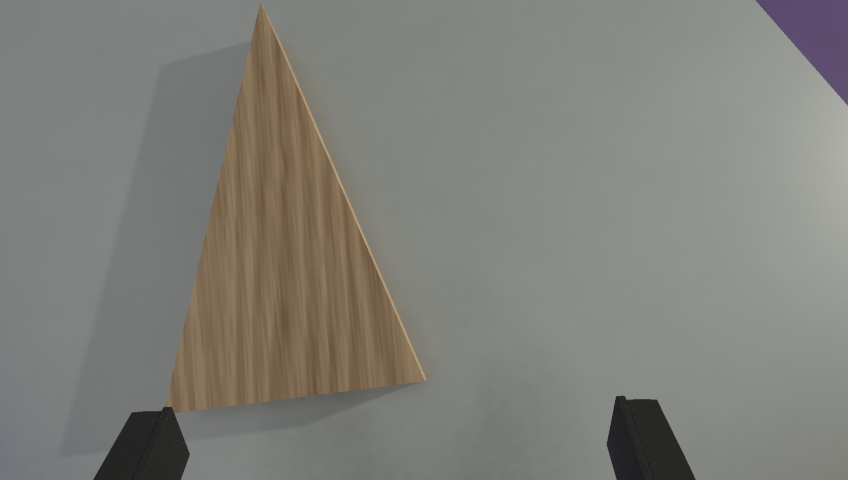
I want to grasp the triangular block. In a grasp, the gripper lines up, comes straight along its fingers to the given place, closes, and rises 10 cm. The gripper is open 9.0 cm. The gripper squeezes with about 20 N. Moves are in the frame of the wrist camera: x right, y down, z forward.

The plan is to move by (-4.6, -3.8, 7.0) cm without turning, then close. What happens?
It's held firmly, and lifts cleanly.

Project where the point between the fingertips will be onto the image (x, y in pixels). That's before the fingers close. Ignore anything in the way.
(261, 243)

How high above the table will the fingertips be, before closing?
1.5 cm

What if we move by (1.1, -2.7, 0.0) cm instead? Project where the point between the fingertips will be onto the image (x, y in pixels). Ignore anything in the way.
(448, 297)
